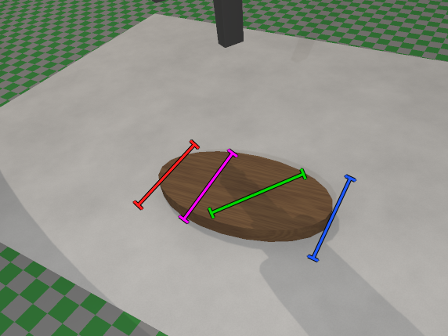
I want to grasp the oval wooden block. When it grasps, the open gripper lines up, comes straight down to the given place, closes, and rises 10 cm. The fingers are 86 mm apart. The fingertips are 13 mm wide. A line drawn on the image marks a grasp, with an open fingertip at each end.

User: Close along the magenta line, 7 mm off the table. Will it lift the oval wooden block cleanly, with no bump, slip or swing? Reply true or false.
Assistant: true
